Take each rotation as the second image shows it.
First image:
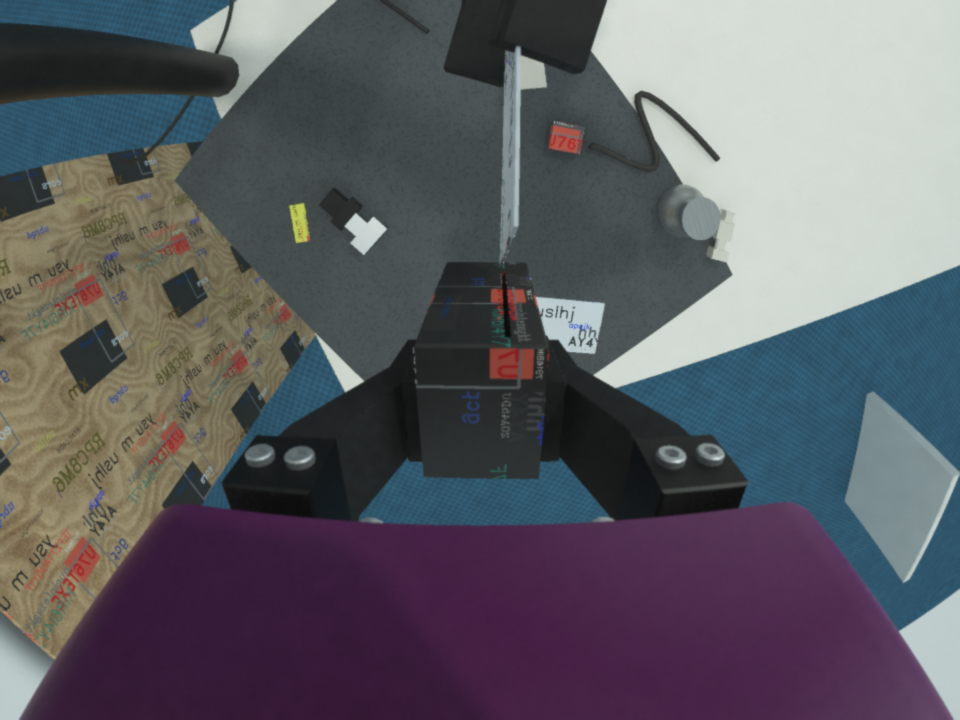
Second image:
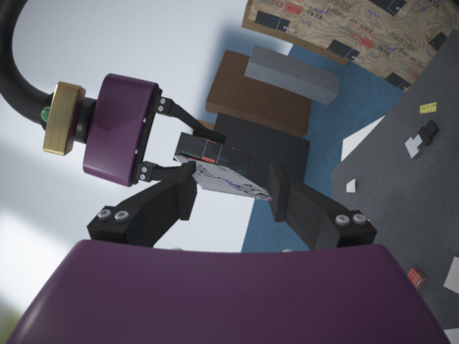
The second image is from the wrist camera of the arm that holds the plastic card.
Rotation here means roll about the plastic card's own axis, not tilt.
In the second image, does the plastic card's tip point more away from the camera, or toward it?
Away

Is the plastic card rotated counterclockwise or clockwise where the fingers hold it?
Clockwise
